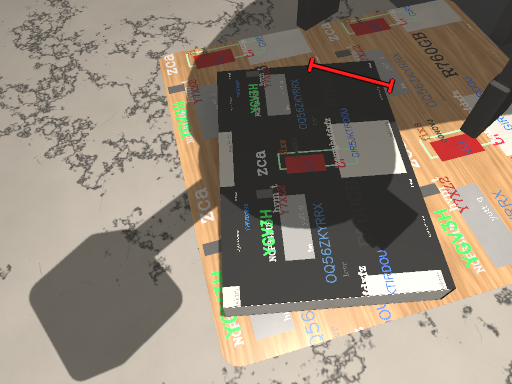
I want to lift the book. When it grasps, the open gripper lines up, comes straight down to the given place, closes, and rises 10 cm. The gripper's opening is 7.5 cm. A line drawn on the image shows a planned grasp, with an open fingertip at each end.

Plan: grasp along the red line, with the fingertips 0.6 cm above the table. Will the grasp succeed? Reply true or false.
false
